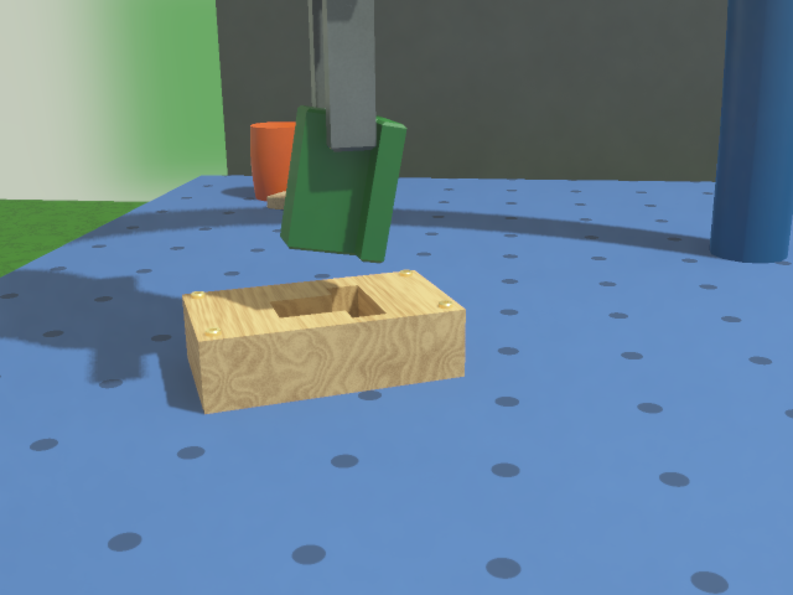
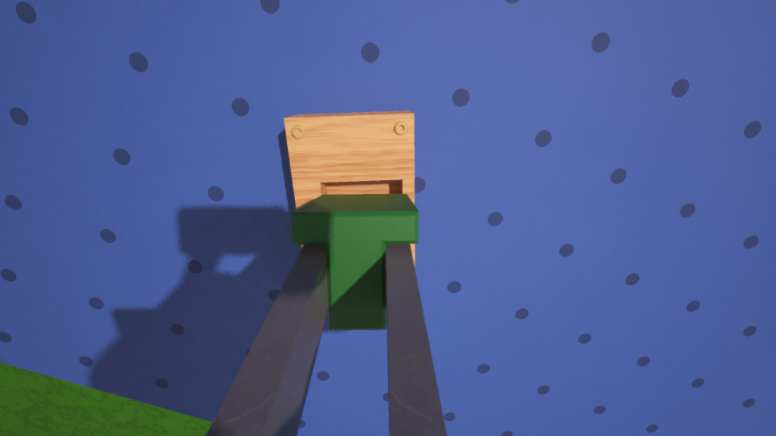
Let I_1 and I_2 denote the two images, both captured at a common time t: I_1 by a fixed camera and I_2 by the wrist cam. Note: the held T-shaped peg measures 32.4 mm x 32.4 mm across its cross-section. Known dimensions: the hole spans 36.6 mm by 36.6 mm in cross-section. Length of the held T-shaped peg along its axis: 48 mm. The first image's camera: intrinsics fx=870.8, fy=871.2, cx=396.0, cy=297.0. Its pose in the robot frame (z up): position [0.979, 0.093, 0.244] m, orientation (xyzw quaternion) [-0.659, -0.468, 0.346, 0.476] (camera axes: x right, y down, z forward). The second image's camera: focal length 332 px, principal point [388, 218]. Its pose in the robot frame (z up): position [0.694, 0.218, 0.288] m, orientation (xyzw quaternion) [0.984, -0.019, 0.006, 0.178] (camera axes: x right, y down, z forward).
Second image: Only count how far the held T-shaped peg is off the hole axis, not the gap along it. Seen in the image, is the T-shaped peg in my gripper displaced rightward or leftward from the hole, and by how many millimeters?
Rightward, 1.6 mm

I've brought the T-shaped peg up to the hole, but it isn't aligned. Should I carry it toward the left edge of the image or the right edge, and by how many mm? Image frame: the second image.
The left edge, 1.6 mm

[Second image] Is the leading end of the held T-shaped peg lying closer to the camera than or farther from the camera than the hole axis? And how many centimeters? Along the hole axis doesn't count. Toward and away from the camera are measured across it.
0.21 cm closer

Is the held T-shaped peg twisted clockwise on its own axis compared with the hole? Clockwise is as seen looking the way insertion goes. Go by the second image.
yes

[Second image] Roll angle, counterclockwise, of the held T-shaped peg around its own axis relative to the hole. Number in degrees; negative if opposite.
-2

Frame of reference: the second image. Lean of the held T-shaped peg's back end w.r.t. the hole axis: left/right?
left

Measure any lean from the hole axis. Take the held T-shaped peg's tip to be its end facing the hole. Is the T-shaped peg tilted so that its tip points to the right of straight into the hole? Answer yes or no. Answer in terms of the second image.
yes

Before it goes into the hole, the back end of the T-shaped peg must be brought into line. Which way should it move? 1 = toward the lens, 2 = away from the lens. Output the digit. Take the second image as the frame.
2

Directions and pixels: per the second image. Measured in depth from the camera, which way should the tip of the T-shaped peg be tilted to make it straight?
Toward the camera
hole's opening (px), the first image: [323, 304]
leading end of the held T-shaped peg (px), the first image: [327, 248]
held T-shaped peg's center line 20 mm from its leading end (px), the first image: [336, 193]
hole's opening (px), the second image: [363, 219]
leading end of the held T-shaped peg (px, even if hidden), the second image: [365, 233]
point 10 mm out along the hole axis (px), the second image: [362, 227]
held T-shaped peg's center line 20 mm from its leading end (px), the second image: [362, 246]
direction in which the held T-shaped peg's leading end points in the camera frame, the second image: [-0.01, -0.17, 0.99]
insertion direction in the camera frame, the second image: [-0.02, -0.35, 0.94]
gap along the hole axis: 2.12 cm
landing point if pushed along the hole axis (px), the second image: [367, 215]
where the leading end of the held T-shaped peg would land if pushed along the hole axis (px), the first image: [329, 305]

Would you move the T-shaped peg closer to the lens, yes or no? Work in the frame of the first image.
No

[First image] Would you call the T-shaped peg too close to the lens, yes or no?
Yes

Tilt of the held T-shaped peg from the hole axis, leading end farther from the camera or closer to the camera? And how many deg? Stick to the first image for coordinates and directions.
2° closer
